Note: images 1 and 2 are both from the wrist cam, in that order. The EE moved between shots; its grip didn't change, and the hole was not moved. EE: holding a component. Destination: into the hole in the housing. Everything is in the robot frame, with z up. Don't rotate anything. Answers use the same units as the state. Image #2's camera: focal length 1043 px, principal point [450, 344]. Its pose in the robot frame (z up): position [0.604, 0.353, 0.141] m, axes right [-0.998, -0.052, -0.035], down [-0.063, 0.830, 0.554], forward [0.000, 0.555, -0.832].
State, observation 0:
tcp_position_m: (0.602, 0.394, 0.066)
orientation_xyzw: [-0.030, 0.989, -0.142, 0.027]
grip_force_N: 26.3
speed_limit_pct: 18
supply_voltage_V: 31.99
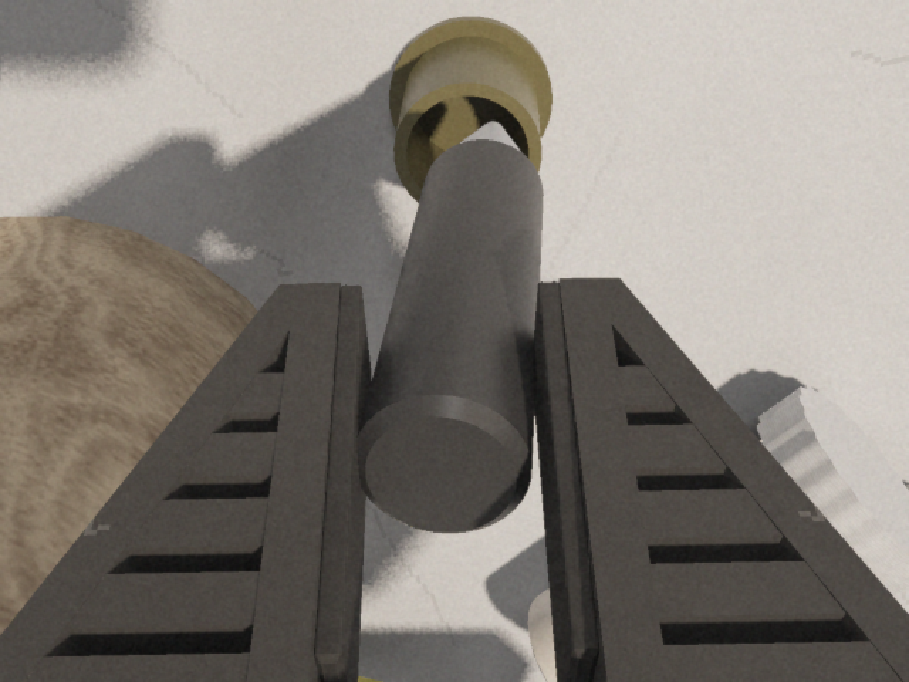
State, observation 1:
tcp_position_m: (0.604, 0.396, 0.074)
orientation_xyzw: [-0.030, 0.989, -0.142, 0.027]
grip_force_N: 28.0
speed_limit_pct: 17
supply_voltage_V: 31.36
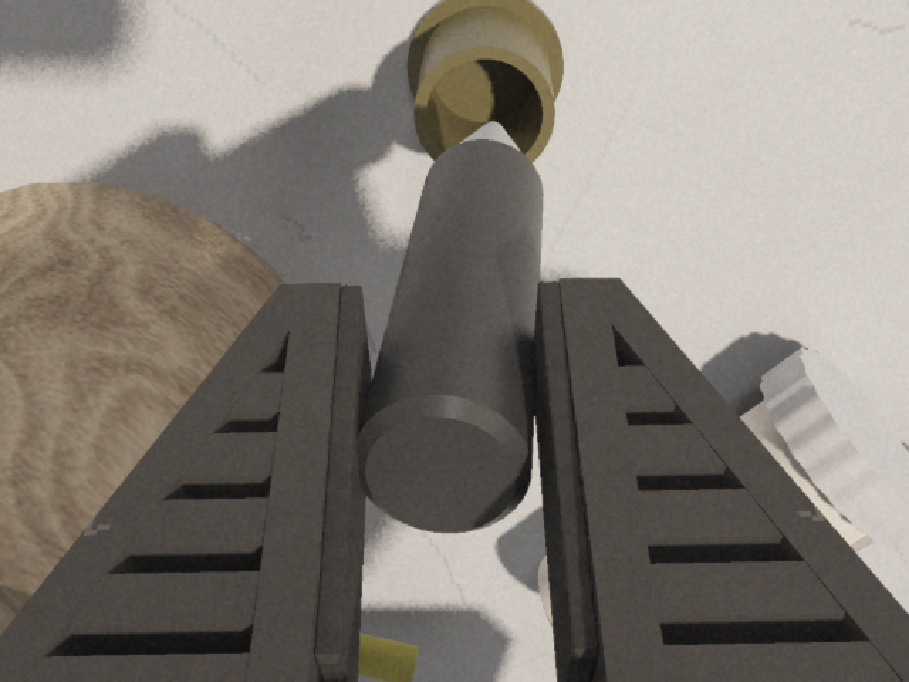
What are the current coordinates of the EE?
(0.604, 0.396, 0.074)

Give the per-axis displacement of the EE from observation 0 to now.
(0.002, 0.002, 0.008)
